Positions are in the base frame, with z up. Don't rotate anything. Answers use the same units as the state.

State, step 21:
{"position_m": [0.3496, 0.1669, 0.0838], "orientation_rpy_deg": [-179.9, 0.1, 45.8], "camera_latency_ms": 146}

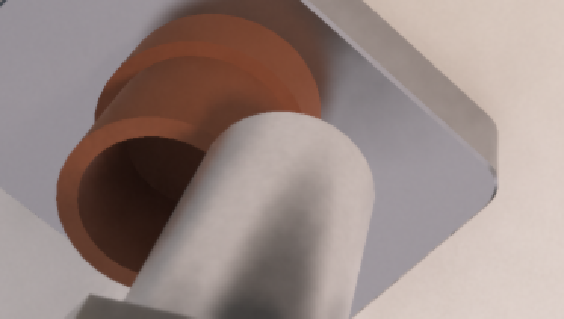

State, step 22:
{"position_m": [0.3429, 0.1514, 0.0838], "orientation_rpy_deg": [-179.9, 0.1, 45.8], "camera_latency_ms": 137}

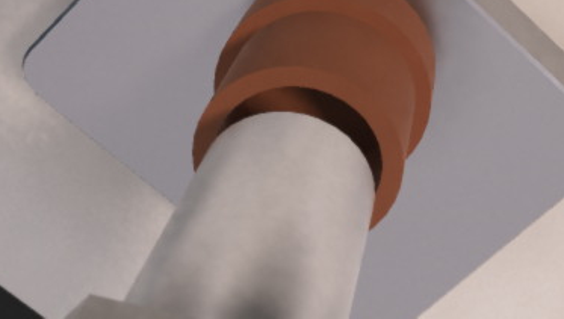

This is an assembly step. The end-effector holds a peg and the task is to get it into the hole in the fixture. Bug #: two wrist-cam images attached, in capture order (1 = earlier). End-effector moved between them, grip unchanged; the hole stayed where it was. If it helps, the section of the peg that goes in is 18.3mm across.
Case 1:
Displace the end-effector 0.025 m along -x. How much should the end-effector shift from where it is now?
[-0.0250, 0.0000, 0.0000]

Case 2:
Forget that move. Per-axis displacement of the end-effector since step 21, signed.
[-0.0067, -0.0155, 0.0000]
